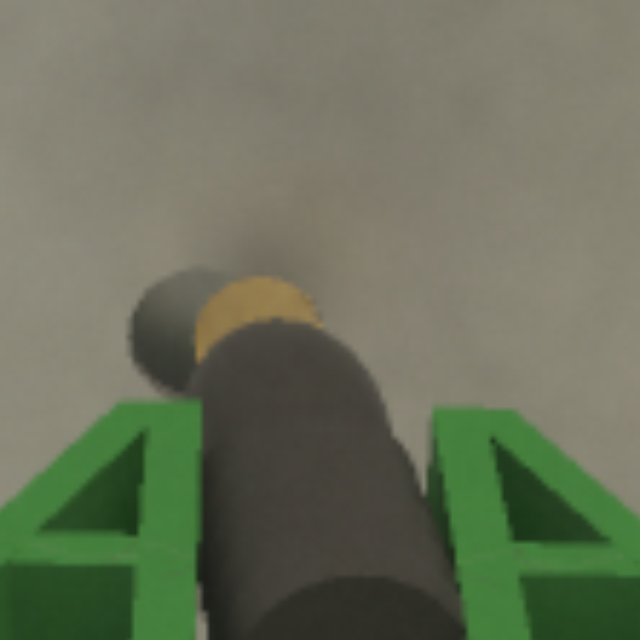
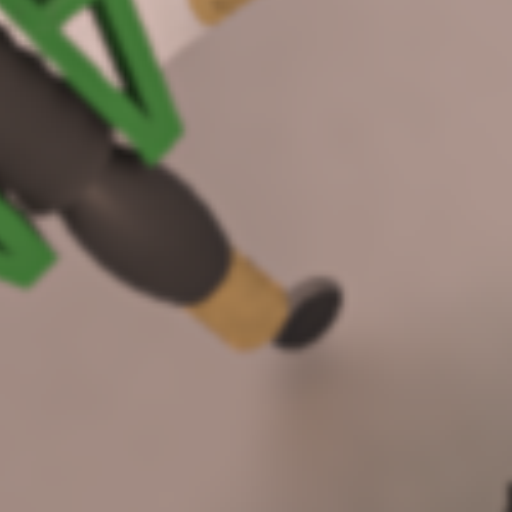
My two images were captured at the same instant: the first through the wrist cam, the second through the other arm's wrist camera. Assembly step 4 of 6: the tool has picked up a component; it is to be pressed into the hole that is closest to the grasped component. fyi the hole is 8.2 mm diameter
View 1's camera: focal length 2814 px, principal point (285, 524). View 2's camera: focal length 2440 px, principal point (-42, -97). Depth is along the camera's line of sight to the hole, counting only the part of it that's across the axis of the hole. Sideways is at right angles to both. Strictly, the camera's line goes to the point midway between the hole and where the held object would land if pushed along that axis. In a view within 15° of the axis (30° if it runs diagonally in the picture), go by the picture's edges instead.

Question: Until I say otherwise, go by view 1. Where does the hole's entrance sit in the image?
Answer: (199, 338)
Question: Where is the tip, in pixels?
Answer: (258, 337)
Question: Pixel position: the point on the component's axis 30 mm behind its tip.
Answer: (315, 547)
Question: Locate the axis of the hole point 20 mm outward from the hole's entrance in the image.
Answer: (195, 450)
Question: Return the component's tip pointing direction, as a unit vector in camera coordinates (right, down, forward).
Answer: [-0.10, -0.38, 0.92]
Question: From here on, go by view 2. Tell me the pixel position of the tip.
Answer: (258, 319)
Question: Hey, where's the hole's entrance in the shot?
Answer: (305, 313)
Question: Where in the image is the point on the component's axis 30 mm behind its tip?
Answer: (31, 133)
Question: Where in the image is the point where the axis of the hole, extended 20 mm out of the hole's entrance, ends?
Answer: (176, 183)
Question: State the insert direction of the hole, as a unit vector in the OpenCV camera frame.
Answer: [0.63, 0.64, 0.44]
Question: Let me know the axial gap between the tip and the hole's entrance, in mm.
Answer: 4.3 mm
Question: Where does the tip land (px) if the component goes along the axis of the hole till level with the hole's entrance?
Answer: (286, 346)
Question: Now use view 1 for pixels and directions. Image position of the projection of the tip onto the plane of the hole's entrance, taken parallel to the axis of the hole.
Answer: (257, 315)
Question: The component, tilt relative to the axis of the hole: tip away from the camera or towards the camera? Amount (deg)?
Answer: Towards, 2.3°
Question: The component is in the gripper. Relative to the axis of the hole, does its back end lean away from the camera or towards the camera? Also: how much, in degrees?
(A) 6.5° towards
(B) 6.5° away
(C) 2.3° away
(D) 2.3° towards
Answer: C
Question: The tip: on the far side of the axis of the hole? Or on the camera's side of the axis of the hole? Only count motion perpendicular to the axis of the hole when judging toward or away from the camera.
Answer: Camera's side
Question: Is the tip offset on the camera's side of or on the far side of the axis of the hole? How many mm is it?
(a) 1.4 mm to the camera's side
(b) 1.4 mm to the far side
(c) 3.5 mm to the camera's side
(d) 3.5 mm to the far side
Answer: a
